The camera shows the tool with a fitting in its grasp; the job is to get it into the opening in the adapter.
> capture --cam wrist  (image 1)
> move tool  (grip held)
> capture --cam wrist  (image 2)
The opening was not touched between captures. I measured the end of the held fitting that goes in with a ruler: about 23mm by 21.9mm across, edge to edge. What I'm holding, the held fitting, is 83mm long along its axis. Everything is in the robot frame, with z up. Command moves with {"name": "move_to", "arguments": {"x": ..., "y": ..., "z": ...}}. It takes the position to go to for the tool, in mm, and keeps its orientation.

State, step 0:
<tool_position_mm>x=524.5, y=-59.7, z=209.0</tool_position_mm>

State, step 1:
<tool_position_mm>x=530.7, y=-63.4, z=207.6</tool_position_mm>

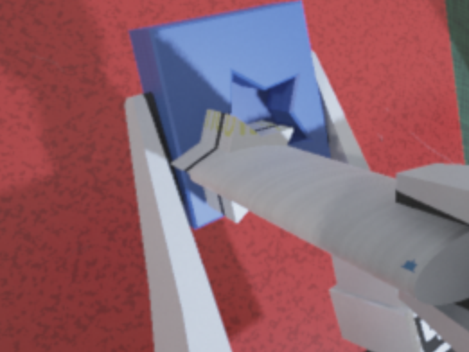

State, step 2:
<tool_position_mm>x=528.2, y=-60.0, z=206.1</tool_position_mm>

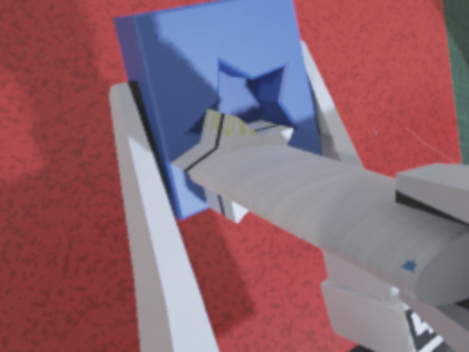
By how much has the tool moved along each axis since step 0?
x=3.7, y=-0.3, z=-2.9
